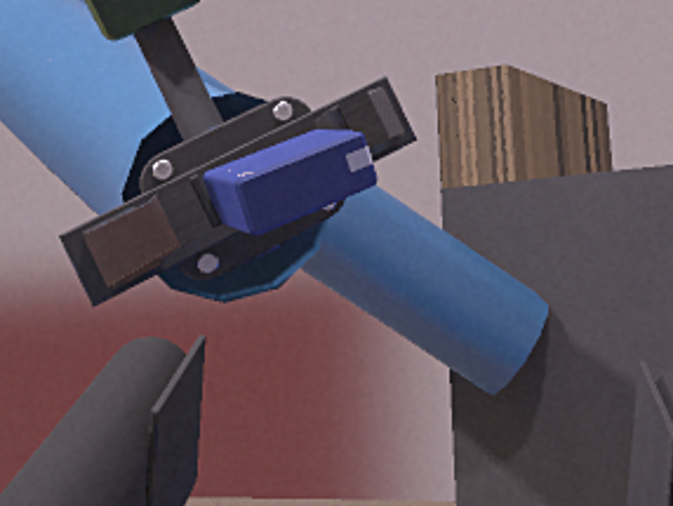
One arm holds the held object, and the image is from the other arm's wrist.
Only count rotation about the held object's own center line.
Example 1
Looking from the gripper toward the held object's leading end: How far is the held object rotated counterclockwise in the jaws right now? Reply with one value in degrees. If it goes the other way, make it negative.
7

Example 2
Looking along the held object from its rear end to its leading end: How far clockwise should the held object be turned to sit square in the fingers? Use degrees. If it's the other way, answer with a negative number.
7

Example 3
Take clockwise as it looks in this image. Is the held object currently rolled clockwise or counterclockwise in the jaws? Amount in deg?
Clockwise, 7°

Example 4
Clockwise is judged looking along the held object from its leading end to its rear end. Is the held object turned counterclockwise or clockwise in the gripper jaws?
Clockwise
